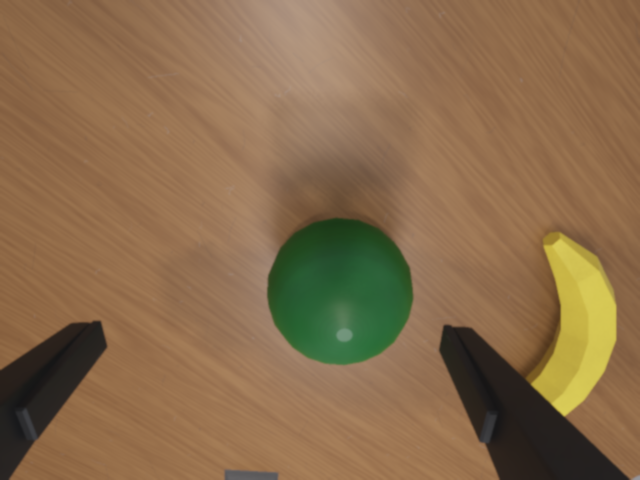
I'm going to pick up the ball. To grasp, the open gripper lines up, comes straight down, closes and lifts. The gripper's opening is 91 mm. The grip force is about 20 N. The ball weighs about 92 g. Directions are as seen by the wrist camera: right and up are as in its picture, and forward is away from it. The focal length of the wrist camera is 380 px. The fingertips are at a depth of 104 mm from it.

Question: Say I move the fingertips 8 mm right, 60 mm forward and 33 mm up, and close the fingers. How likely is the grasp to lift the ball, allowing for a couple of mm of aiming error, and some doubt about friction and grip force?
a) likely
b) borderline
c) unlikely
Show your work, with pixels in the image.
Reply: Open fingertips: [202, 221] and [414, 224]
Their height above the table: 32 mm
Way in: clear.
The fingers overlap it by 18 mm from their tips.
They only catch its edge, so the first finger pushes it aside.
Answer: c
